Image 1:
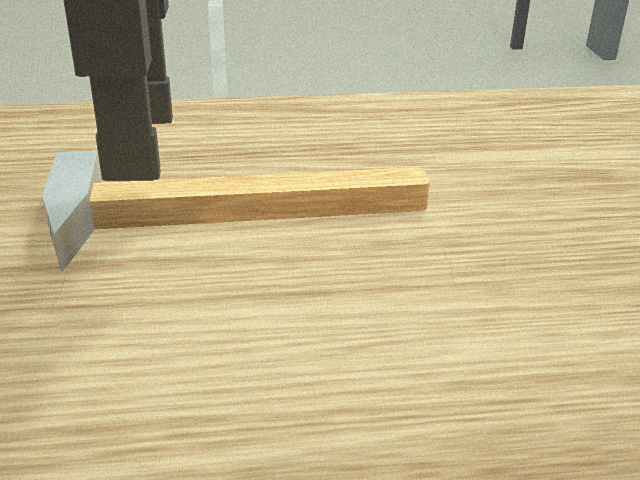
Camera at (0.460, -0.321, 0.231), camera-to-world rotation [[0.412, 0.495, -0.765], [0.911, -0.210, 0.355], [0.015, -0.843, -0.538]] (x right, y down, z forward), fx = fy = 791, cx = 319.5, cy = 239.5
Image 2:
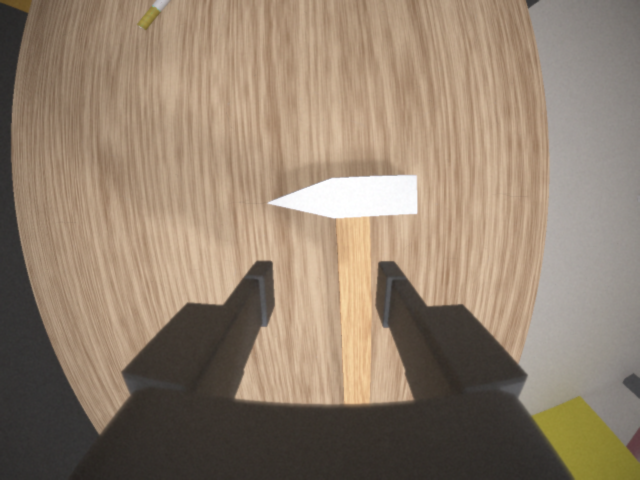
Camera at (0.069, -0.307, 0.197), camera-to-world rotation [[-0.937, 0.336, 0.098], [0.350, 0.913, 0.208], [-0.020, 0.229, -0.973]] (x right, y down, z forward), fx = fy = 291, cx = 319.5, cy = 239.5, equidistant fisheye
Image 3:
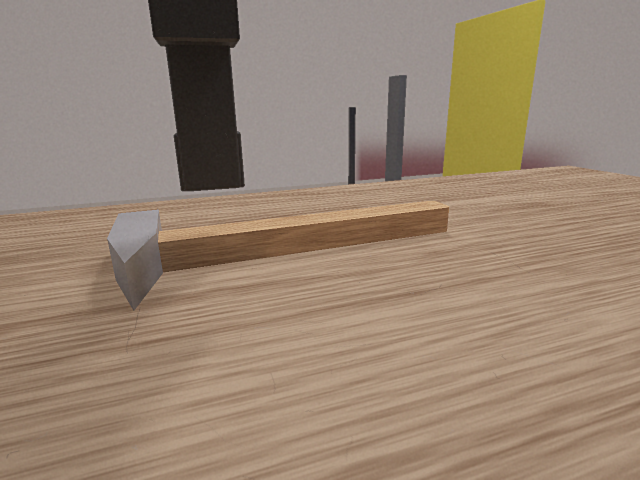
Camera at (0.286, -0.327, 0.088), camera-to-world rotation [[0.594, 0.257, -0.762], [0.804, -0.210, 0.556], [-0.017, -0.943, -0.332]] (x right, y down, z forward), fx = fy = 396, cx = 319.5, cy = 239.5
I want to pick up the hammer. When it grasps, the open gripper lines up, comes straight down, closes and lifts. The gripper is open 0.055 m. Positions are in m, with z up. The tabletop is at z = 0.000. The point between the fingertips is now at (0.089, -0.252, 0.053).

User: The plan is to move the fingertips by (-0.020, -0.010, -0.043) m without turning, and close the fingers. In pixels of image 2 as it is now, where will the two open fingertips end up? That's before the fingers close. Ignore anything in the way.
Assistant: (306, 236) and (388, 237)

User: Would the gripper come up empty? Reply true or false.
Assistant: false
